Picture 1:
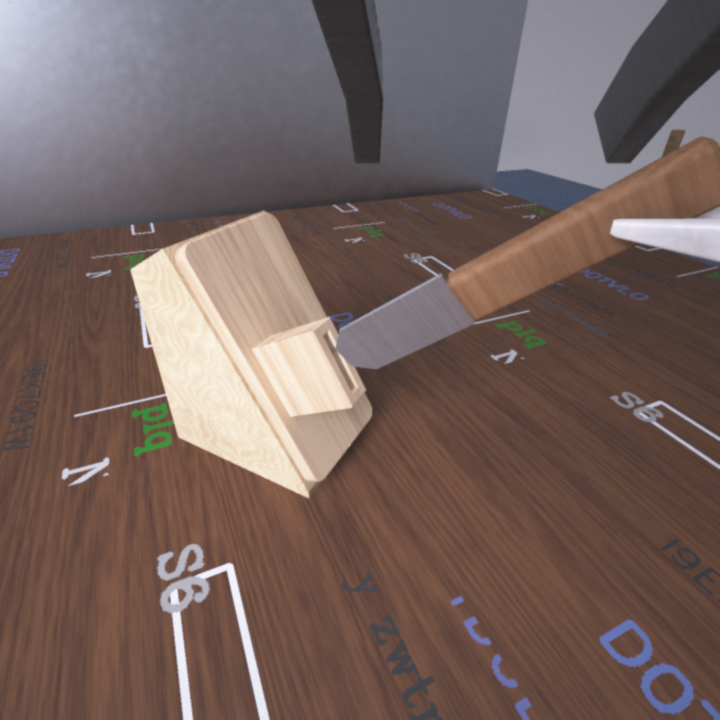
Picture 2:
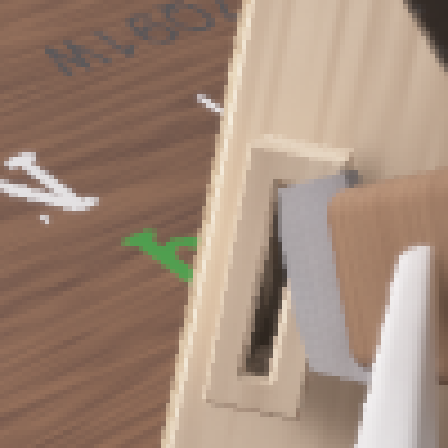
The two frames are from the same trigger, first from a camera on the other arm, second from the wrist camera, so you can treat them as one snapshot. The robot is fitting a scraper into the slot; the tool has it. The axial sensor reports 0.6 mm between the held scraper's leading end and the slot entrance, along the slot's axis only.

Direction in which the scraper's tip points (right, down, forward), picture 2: [-0.26, -0.01, 0.97]

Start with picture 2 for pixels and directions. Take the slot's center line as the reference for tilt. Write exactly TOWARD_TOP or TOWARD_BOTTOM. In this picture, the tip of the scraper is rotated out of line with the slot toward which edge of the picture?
TOWARD_BOTTOM

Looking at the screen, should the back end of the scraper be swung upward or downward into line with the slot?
downward
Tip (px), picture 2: (291, 279)
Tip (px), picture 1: (343, 357)
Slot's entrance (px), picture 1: (341, 362)
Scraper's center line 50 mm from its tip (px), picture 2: (364, 278)

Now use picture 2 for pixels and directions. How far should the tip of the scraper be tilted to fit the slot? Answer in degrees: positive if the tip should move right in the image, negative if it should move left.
+12.9°

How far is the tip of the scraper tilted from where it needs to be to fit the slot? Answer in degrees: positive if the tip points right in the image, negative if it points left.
-12.9°

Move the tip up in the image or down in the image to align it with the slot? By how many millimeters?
Down, 0.6 mm

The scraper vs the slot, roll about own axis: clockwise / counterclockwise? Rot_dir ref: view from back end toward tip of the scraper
Counterclockwise

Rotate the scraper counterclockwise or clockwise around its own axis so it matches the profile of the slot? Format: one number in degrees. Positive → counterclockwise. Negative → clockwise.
-20.6
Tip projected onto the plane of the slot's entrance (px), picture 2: (291, 278)
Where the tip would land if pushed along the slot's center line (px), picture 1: (342, 357)
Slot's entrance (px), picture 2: (273, 283)

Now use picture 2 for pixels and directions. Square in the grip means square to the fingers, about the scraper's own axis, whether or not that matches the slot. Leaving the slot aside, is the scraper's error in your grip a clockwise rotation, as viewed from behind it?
No

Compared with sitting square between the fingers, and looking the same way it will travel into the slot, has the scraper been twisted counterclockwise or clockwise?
counterclockwise
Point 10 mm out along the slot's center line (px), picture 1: (359, 358)
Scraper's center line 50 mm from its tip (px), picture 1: (449, 303)

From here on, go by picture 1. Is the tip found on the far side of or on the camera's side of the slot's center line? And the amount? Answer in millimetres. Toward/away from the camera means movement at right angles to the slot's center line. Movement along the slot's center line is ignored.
Far side, 1.8 mm

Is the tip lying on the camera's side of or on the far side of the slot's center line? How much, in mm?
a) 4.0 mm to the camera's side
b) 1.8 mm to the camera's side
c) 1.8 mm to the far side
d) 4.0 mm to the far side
c
